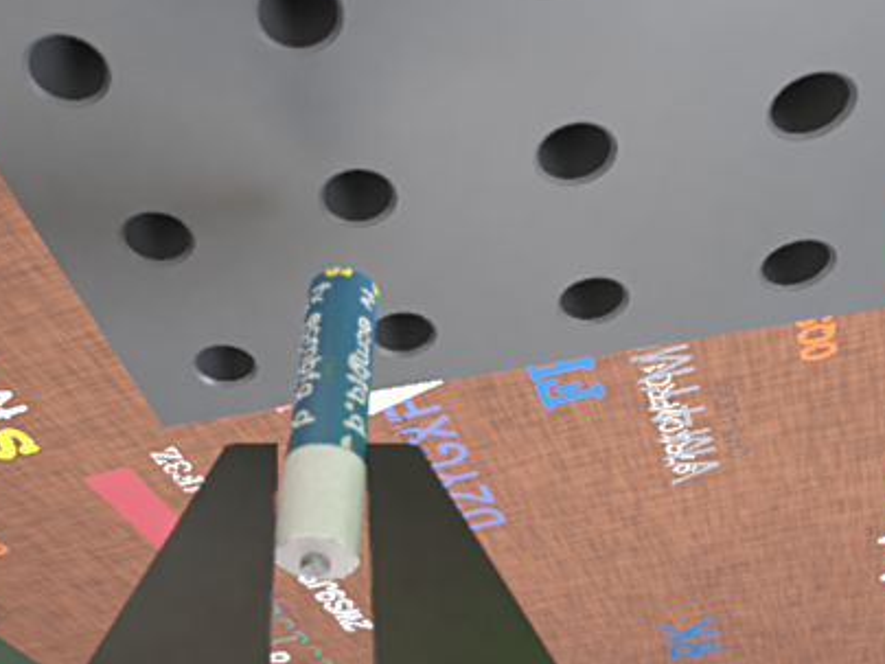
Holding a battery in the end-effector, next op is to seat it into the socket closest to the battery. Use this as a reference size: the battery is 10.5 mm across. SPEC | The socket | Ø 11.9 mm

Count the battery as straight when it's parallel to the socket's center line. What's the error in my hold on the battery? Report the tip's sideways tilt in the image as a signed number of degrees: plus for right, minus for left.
5°

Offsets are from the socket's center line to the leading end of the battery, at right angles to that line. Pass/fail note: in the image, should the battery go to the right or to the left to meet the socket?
To the right

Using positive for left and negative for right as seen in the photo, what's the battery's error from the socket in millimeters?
+2.8 mm

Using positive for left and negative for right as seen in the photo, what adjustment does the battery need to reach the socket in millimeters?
-2.8 mm
